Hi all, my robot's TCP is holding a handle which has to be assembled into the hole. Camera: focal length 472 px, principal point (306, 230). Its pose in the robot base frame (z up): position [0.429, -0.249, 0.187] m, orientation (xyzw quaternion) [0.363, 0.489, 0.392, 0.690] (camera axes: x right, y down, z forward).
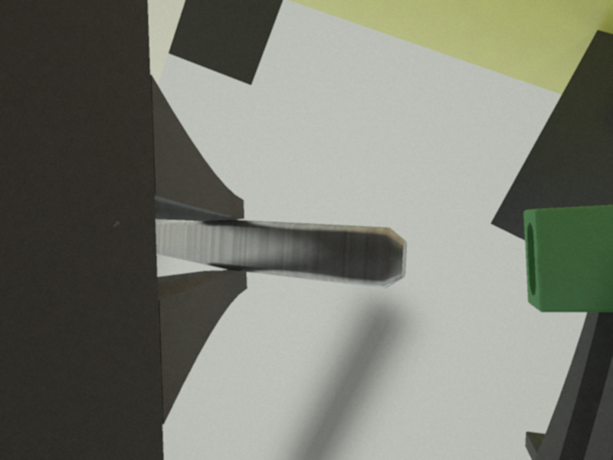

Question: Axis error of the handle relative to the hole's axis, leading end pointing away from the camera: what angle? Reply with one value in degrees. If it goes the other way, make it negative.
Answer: -17
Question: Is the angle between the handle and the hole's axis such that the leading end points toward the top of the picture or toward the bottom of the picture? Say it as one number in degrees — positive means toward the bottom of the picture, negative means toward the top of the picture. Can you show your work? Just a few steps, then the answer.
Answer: Leading end at (404, 259)
50 mm back along its center line: (230, 244)
If it were straight, that would be at (199, 265)
The difference has a component of 21.5 px toward the top of the picture
At about 3.8 px/mm, that's 21.5 / 3.8 = 5.7 mm
Its back end leans asin(5.7 / 50) = 7° that way, so its leading end points toward the bottom of the picture
Answer: +7
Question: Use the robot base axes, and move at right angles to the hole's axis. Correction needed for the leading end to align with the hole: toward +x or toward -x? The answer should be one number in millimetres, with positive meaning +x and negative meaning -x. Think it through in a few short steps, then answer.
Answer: Move toward the bottom of the picture ≈ 0.8 mm, along [-0.25, 0.47, 0.85]
Move further from the camera ≈ 2.1 mm, along [0.97, 0.12, 0.22]
x: 0.8 × -0.25 + 2.1 × 0.97 = 1.8 mm
Answer: +1.8
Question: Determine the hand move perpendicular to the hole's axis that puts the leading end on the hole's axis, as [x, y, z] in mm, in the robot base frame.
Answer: [1.8, 0.6, 1.1]
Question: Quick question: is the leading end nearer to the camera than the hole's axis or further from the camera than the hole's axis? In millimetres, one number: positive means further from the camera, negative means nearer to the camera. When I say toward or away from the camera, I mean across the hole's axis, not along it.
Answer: -2.1
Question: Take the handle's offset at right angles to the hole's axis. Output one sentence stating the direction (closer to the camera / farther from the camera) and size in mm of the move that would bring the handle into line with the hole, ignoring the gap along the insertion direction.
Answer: Move it 2.1 mm farther from the camera.
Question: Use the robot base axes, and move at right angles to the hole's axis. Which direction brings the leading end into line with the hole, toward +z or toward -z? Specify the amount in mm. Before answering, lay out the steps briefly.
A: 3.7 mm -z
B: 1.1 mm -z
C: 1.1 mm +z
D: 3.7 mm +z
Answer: Move toward the bottom of the picture ≈ 0.8 mm, along [-0.25, 0.47, 0.85]
Move further from the camera ≈ 2.1 mm, along [0.97, 0.12, 0.22]
z: 0.8 × 0.85 + 2.1 × 0.22 = 1.1 mm
Answer: C
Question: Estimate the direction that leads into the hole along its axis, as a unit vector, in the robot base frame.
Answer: [0.00, 0.88, -0.48]
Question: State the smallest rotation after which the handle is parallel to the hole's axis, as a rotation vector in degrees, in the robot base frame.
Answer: [-2, -8, -15]
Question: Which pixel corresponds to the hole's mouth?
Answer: (531, 258)
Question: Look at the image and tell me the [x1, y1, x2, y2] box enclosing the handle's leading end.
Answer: [402, 240, 407, 278]
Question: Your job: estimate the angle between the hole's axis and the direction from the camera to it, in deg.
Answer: 78
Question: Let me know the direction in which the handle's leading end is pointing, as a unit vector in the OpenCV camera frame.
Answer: [0.86, 0.05, -0.50]
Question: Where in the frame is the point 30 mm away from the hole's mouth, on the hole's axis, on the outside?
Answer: (390, 263)
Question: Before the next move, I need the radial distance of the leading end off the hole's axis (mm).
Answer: 2.2
